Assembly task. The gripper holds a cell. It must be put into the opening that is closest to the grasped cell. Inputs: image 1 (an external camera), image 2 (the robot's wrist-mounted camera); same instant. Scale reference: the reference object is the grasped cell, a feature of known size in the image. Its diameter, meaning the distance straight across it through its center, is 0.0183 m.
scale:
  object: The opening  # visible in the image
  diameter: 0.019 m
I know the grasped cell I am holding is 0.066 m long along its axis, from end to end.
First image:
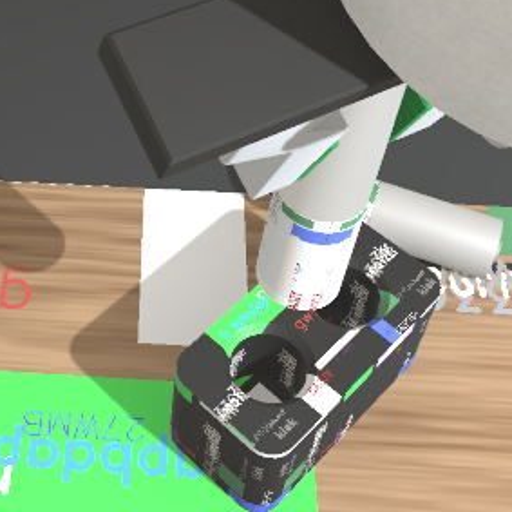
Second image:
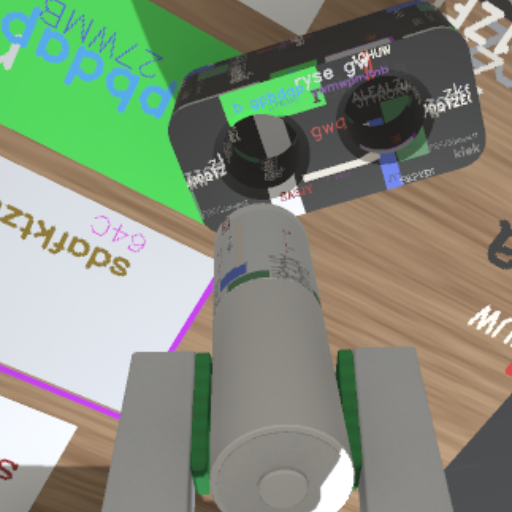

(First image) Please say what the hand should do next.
Move the cell 2.0 mm left and 2.1 mm away from the camera. Then push it straight in.
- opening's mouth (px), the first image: (269, 363)
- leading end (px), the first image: (297, 275)
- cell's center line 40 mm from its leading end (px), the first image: (333, 148)
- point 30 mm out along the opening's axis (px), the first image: (284, 292)
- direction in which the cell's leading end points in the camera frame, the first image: [-0.04, 0.72, 0.69]
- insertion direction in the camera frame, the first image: [0.00, 0.71, 0.71]
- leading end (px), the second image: (261, 245)
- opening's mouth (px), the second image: (261, 155)
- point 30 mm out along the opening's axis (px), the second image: (261, 209)
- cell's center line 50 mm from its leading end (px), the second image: (275, 407)
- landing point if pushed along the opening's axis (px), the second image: (261, 166)
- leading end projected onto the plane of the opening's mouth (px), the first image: (275, 372)
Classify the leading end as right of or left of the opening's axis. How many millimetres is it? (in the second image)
0.0 mm
